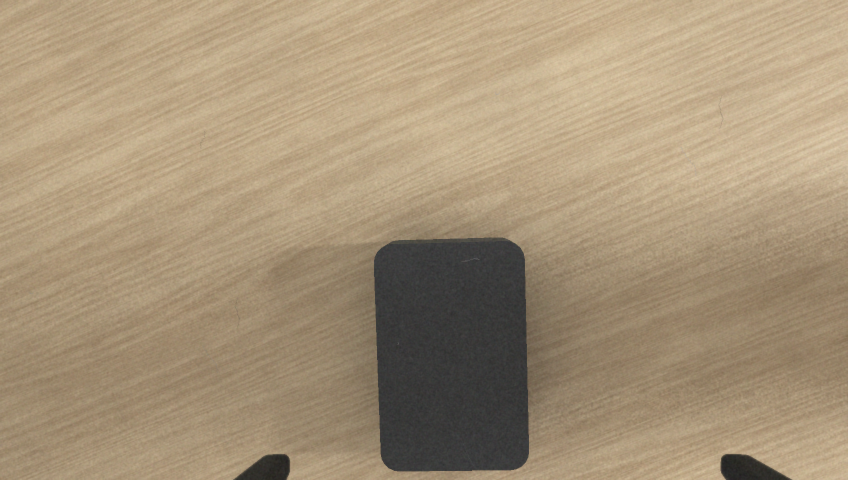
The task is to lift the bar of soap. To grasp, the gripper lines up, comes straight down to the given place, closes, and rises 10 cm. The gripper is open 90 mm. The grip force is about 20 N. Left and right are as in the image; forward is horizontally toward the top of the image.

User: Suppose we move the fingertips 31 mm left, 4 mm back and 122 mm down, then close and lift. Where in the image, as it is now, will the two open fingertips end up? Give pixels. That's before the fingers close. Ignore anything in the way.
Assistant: (292, 348) and (509, 347)

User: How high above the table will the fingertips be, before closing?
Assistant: 11 mm

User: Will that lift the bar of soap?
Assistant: No.
